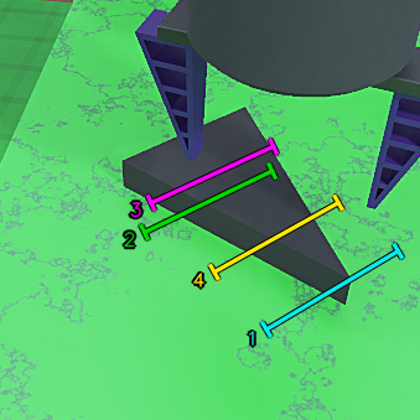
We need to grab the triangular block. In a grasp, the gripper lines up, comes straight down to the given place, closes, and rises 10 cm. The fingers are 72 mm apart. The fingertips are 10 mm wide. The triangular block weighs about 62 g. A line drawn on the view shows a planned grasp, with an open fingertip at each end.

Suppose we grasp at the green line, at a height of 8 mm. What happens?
A finger hits the triangular block on the way in.
